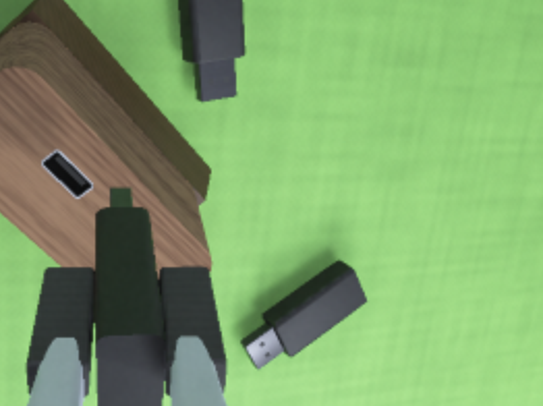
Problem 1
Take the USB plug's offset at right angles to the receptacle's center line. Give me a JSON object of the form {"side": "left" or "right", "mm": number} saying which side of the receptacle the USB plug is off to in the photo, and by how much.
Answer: {"side": "right", "mm": 11.9}

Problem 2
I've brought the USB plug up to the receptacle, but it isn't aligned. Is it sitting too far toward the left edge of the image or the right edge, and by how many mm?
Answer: The right edge, 11.9 mm

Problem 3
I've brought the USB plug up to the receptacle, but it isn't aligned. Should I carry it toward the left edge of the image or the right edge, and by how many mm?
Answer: The left edge, 11.9 mm

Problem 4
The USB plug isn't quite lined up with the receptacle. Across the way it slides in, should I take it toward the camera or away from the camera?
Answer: away

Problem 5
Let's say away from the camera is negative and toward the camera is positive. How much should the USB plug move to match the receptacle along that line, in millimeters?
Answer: -2.1 mm

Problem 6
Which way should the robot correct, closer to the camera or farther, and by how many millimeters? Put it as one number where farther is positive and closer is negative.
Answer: +2.1 mm

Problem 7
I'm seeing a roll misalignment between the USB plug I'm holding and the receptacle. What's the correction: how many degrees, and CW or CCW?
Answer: 40° CCW
